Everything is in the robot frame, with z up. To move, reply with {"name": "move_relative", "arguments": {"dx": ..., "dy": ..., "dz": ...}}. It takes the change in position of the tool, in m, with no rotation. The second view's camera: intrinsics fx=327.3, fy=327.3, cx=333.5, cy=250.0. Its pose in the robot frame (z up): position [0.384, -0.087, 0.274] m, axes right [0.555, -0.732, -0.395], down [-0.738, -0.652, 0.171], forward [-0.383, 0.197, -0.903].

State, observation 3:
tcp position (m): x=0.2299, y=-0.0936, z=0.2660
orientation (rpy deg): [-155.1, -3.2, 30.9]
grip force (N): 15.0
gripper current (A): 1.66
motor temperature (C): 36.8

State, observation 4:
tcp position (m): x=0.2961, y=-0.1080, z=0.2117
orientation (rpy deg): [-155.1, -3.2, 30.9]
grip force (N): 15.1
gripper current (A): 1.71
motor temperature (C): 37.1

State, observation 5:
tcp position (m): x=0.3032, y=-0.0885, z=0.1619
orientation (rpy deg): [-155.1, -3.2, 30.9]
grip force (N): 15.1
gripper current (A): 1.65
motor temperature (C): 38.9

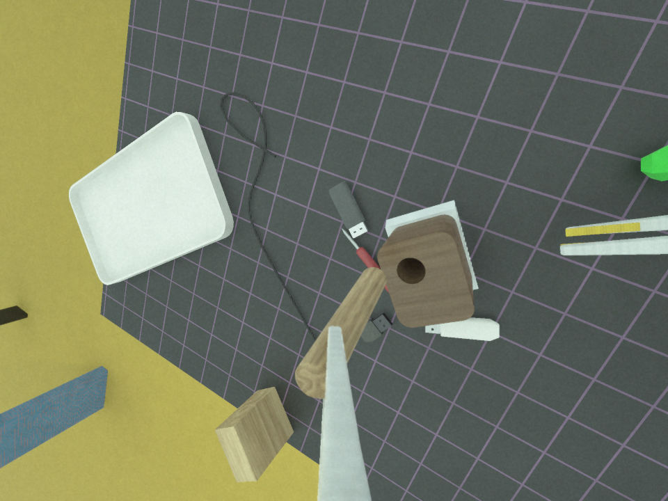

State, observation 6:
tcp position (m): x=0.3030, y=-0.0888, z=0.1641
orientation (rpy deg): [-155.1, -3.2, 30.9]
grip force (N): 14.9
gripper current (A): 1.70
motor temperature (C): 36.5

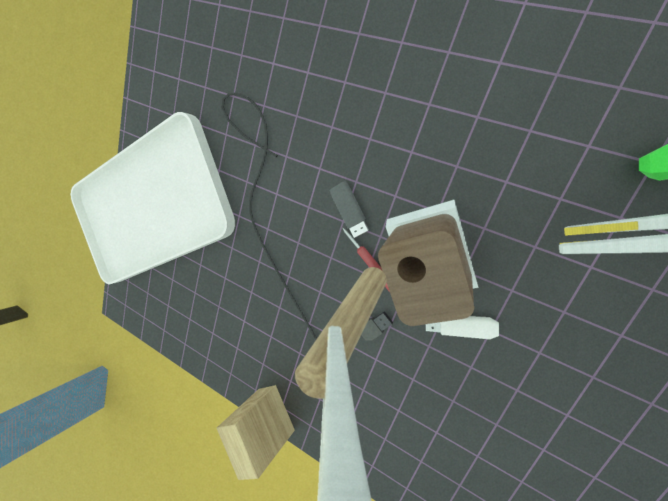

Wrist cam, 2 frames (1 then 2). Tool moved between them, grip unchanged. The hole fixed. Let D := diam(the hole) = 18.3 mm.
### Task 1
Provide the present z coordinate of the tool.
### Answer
0.1641

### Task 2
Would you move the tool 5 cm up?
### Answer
{"name": "move_relative", "arguments": {"dx": 0.0000, "dy": 0.0000, "dz": 0.0500}}
